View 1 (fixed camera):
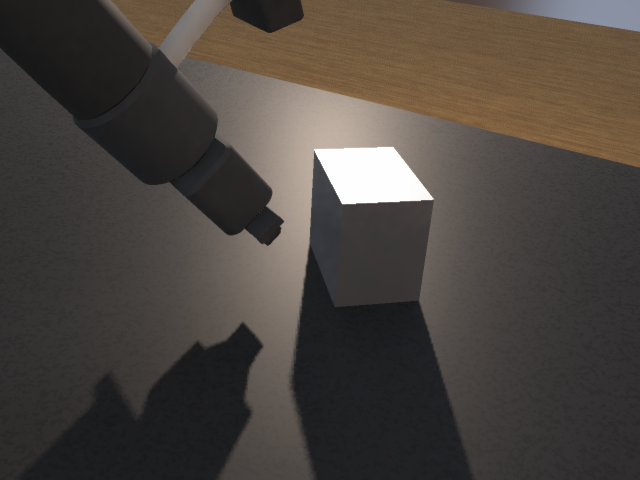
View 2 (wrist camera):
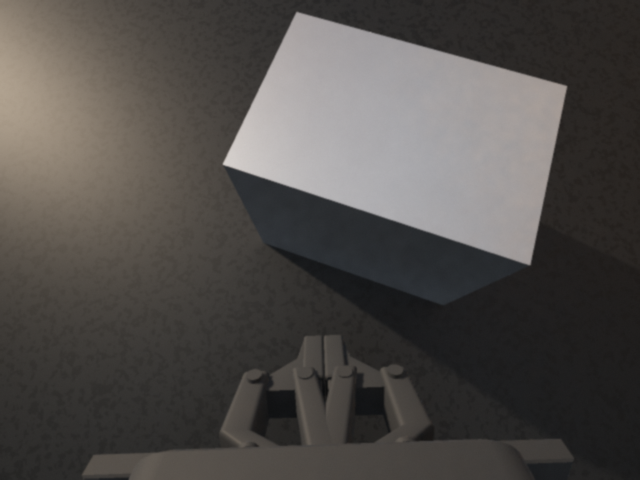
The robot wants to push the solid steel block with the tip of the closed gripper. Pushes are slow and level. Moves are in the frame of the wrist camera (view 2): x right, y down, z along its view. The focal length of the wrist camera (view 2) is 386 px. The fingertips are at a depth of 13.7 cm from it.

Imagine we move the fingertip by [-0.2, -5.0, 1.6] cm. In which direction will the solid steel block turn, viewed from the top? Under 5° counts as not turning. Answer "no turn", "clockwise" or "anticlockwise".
clockwise
